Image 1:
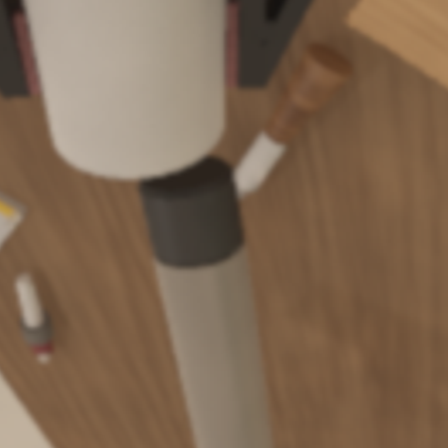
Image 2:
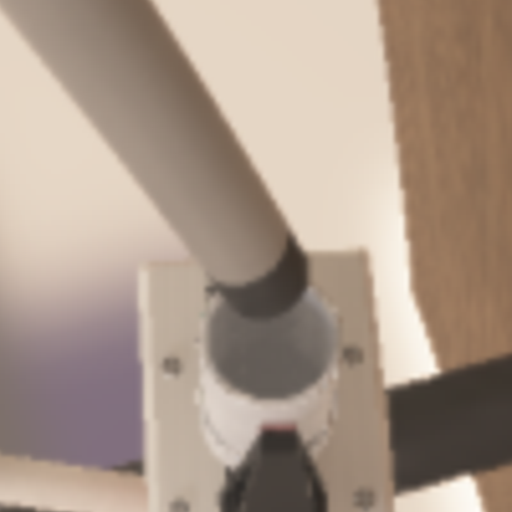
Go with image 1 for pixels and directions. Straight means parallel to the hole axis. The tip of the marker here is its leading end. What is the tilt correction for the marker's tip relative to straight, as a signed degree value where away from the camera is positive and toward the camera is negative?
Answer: -18.1°
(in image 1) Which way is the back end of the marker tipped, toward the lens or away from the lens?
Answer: Toward the lens
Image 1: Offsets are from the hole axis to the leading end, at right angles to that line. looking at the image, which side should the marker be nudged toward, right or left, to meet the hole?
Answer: left
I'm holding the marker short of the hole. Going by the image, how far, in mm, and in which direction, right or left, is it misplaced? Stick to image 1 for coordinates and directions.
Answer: 6.7 mm, right
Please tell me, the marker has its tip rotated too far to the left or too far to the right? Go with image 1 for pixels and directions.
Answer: Too far to the left.
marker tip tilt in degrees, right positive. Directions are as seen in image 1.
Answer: -6.5
